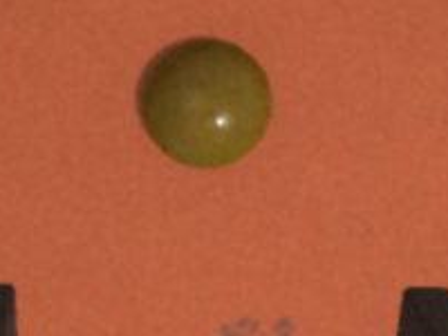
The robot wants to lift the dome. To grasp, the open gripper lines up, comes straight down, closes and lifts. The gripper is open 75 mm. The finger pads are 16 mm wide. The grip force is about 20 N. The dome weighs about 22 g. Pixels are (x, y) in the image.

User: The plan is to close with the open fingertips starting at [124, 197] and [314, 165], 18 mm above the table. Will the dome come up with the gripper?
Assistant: No
